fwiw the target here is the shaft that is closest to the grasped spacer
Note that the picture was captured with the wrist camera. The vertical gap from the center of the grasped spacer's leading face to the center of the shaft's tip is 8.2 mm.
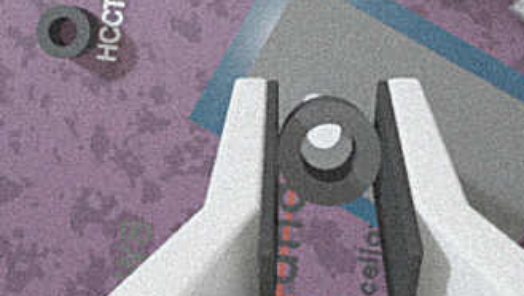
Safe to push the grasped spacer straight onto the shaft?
Yes. It's lined up and straight, so push it straight on.
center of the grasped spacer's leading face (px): [325, 142]
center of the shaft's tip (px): [323, 131]
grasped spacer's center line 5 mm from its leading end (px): [327, 147]
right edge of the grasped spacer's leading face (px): [372, 142]
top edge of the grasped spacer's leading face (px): [325, 95]
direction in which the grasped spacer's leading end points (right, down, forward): [0.00, 0.07, 1.00]
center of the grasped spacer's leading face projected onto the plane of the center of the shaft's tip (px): [323, 135]
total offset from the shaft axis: 1 mm
